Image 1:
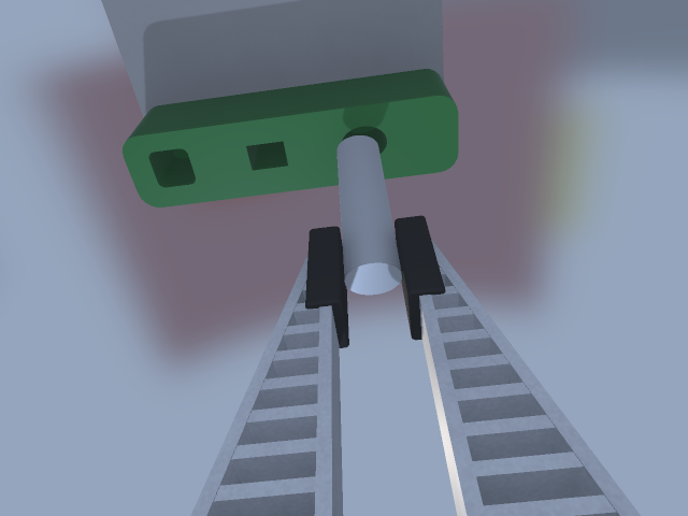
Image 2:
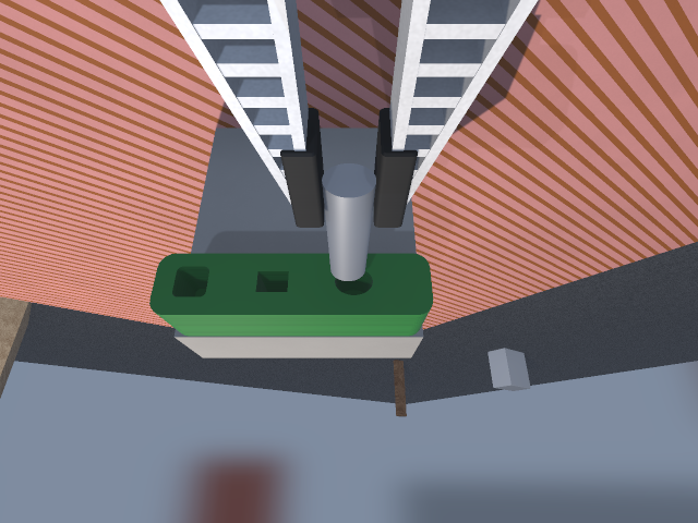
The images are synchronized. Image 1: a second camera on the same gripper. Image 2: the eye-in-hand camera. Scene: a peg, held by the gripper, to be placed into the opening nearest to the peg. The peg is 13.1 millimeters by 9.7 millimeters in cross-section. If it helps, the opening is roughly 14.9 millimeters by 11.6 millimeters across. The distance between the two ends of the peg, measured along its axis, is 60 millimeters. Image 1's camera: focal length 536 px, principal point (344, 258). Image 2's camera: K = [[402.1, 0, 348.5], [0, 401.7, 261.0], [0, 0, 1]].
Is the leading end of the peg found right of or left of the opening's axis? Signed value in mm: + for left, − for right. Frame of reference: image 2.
2.3
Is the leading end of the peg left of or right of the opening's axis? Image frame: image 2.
left
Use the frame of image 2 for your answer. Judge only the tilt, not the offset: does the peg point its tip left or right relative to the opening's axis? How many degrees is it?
0°
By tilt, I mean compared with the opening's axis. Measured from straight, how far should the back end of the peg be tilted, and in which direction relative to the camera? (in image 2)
5°, away from the camera
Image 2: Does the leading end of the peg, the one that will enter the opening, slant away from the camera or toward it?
away
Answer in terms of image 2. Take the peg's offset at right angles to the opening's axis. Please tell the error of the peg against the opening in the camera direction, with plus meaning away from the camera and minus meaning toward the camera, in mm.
+1.6 mm
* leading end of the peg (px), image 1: (357, 149)
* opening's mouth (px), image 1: (364, 143)
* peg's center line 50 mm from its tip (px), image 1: (370, 252)
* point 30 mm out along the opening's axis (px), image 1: (369, 187)
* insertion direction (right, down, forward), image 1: [-0.02, -0.58, 0.81]
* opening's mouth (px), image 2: (353, 281)
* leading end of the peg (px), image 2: (348, 269)
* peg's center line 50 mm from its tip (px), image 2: (348, 200)
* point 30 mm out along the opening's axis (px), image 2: (354, 244)
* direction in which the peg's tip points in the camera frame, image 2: [-0.01, 0.37, 0.93]
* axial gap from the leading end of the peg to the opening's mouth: 7.8 mm
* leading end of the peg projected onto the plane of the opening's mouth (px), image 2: (348, 277)
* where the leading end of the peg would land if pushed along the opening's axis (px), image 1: (356, 139)
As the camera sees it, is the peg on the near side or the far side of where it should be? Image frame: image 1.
the near side
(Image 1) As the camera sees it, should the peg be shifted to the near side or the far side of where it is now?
the far side
